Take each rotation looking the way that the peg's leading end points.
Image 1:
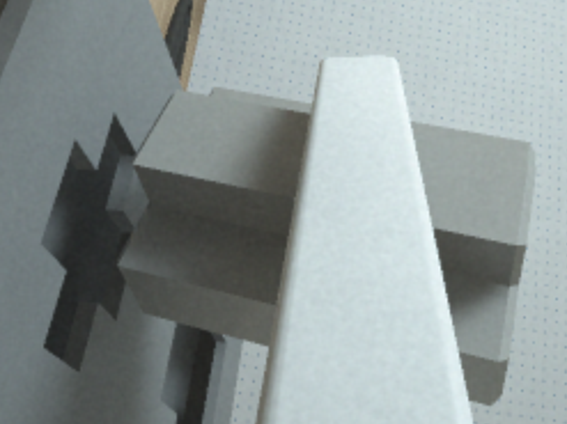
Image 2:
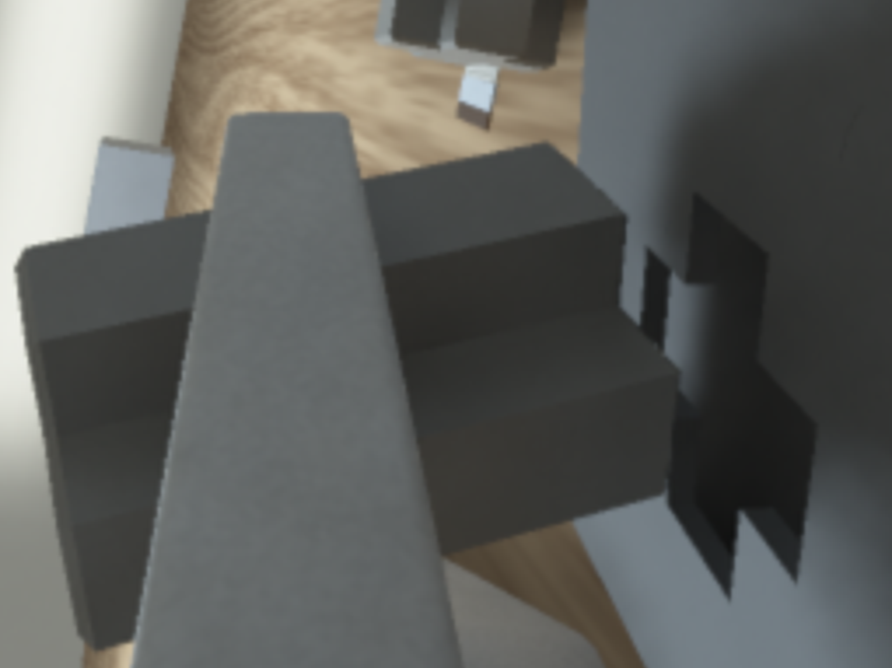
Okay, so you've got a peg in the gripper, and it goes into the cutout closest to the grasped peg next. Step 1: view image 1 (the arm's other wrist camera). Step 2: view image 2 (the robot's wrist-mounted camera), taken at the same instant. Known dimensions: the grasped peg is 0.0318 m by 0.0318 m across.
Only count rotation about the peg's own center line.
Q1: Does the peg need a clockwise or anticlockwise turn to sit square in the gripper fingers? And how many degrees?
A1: Clockwise, 9°
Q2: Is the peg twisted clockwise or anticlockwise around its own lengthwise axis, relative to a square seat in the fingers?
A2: Anticlockwise
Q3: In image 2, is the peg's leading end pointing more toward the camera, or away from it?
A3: Away
